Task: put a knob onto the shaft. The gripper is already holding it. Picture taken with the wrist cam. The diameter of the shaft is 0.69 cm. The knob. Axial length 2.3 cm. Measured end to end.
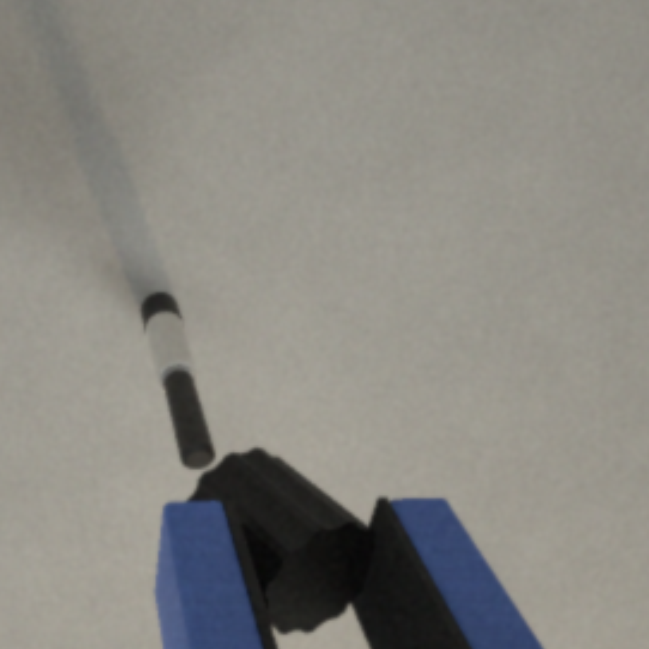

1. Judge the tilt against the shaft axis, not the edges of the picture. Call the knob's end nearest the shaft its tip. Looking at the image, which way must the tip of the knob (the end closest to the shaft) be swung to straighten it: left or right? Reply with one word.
right

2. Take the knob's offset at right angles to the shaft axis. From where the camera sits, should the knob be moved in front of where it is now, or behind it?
behind

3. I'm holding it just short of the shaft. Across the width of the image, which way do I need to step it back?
To the left.

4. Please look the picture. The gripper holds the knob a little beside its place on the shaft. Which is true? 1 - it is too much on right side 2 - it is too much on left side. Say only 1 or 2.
1
